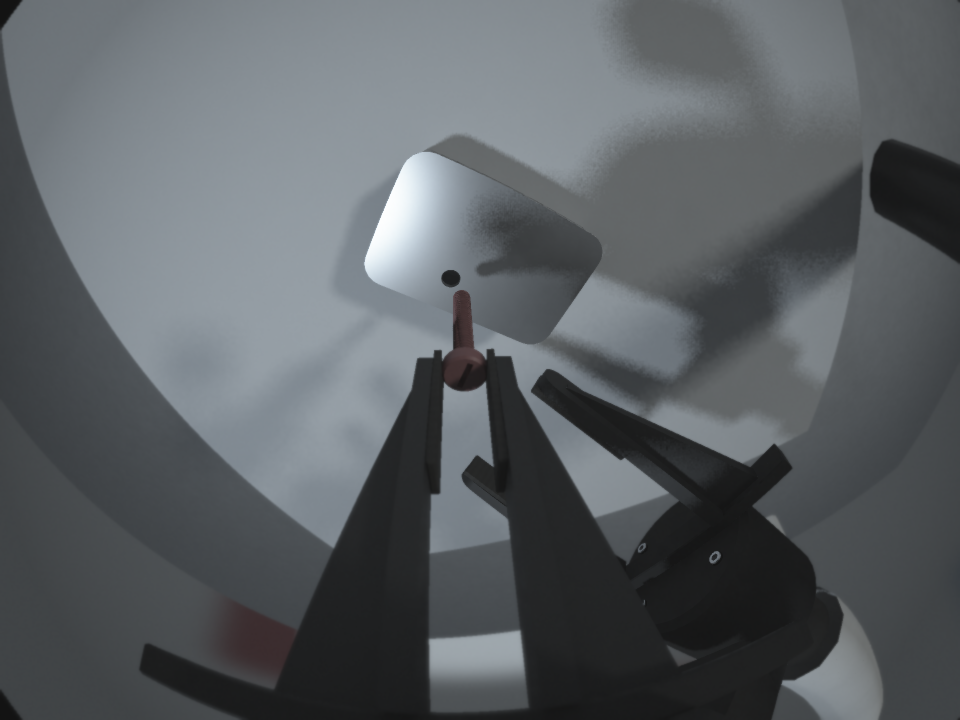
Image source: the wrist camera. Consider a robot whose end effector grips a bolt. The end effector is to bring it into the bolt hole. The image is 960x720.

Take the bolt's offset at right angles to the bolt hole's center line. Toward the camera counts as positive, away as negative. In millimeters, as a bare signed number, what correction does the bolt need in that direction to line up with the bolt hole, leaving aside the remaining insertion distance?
-1.5
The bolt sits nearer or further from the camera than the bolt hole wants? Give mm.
Nearer, 1.5 mm.
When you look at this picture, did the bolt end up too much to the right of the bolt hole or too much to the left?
right
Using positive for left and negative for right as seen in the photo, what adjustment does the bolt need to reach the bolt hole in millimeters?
+4.3 mm
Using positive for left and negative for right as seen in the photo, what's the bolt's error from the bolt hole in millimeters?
-4.3 mm
